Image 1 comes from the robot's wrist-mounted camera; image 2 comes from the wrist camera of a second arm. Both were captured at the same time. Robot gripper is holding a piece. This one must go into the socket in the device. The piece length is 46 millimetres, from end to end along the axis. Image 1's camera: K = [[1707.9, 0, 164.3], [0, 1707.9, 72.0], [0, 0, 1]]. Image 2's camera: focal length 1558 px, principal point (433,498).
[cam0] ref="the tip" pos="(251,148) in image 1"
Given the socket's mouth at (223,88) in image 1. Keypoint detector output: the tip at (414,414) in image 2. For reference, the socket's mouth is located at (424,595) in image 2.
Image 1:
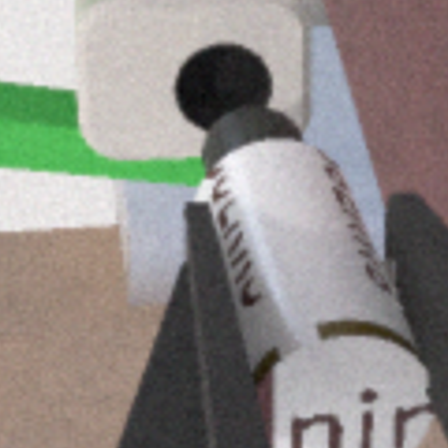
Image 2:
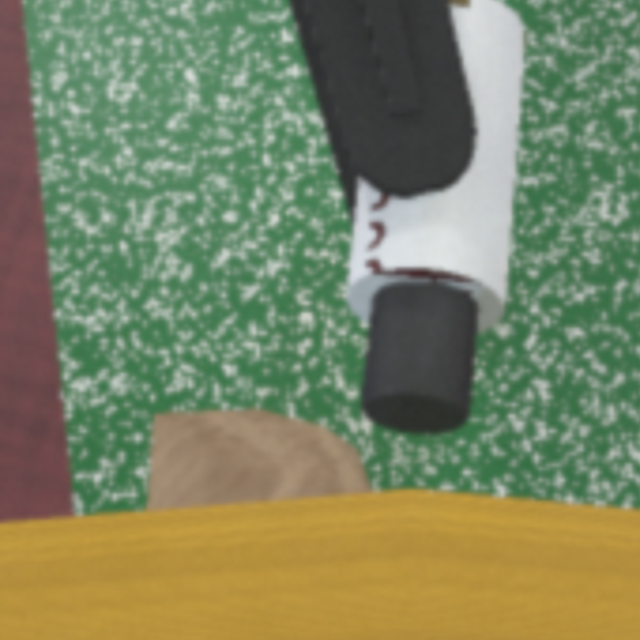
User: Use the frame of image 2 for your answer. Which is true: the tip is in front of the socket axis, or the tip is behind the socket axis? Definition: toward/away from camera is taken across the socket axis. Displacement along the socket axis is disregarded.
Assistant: behind
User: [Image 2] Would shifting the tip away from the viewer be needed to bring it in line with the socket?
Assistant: no
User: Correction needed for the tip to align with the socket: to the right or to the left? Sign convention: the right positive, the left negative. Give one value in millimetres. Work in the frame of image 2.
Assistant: +1.0
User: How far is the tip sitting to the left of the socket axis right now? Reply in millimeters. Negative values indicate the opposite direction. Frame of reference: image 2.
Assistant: +1.0
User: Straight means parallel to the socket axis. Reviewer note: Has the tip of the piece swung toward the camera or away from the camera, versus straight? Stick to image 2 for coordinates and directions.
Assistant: The tip has swung 4.0° toward the camera.
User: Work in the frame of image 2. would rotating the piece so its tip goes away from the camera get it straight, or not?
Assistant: yes
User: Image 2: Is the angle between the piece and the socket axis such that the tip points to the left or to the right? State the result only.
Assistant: left
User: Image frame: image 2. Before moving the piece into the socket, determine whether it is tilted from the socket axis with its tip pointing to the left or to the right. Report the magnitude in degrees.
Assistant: left, 4.8°
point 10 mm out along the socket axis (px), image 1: (231,123)
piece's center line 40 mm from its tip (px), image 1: (327,374)
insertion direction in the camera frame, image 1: [-0.05, -0.39, 0.92]
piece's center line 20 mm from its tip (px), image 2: (431,239)
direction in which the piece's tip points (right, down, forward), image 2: [-0.08, 0.94, -0.33]
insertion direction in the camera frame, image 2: [0.00, 0.96, -0.26]
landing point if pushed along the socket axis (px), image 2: (414,598)
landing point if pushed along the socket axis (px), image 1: (235,80)
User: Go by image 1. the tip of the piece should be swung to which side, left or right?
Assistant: right
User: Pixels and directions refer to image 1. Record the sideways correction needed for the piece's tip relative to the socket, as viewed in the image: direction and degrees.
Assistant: Right, 3.0°
